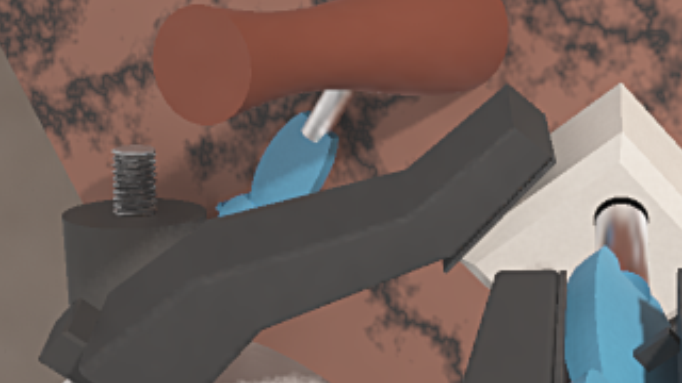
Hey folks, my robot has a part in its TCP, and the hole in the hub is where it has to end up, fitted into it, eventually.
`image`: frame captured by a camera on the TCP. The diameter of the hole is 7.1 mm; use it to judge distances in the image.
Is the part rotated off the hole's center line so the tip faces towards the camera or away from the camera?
away
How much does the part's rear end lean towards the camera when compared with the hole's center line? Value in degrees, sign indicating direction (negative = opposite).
3.5
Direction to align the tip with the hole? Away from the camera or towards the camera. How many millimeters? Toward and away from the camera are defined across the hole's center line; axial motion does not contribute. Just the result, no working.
away, 6.4 mm
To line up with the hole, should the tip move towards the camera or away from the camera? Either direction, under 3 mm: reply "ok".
away
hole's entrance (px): [621, 220]
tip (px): [621, 226]
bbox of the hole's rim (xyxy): [593, 196, 648, 243]
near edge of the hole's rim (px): [620, 196]
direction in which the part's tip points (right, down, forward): [0.00, -0.43, 0.90]
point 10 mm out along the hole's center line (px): [621, 264]
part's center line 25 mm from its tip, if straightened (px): [623, 357]
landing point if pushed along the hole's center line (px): [620, 177]
